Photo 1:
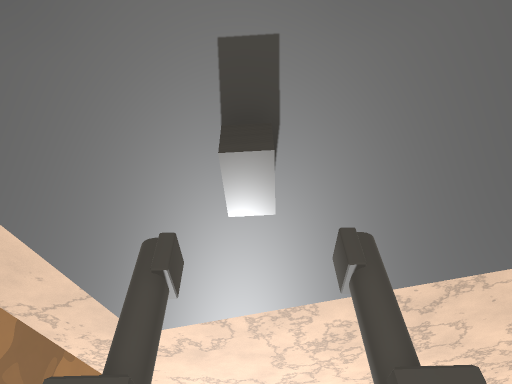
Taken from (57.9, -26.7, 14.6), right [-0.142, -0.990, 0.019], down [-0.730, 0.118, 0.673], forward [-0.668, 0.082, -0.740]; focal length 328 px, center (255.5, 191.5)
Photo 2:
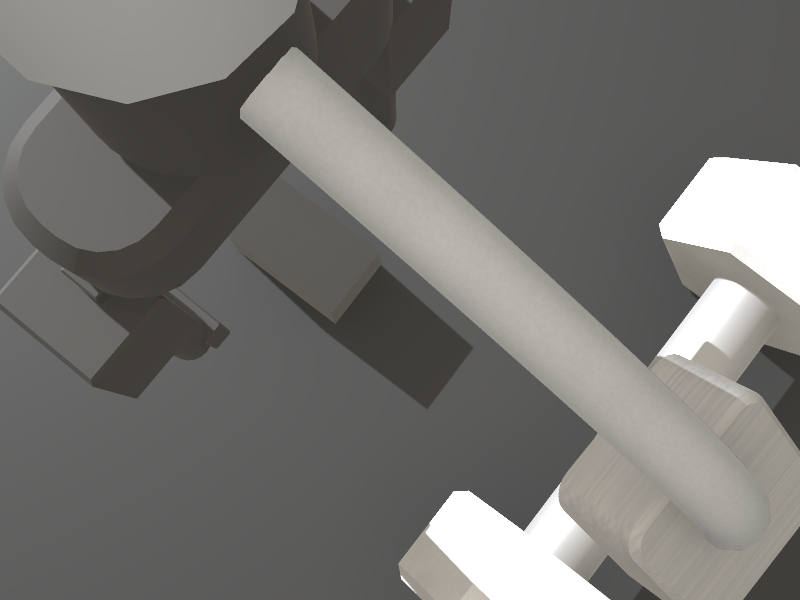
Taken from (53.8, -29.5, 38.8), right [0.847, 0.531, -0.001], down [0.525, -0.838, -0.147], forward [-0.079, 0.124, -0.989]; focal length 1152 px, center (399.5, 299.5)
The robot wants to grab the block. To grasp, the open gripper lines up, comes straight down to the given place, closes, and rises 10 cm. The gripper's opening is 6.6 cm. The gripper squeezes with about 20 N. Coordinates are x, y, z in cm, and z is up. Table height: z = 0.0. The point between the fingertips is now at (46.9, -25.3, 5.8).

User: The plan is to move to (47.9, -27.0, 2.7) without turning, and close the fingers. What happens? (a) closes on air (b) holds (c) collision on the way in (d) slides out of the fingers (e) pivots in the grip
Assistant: a

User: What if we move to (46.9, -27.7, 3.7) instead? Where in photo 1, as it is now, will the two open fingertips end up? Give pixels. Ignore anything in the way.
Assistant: (235, 206) and (376, 202)

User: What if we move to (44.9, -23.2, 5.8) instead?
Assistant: (150, 278) and (289, 274)
